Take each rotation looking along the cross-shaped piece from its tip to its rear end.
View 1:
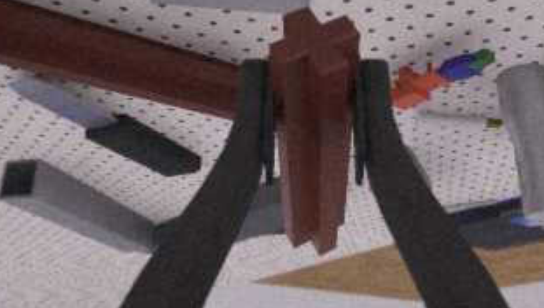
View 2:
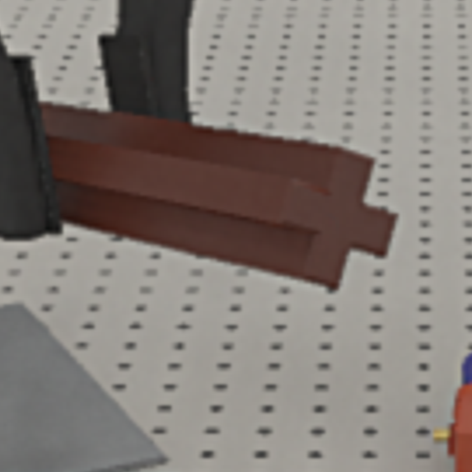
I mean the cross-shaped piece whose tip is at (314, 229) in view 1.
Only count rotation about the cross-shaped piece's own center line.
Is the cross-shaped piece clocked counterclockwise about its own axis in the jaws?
No
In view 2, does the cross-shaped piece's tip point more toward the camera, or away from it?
Toward
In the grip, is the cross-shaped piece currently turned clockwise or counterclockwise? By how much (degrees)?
27 degrees clockwise
